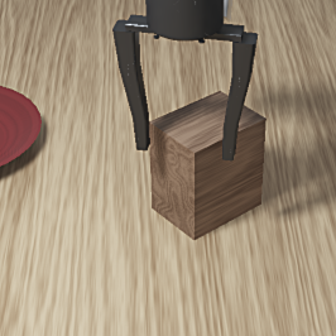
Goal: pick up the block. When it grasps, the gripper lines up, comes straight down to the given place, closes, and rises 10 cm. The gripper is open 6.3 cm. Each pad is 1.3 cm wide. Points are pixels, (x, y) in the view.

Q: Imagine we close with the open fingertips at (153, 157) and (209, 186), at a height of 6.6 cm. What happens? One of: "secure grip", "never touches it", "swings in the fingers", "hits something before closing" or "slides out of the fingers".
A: hits something before closing
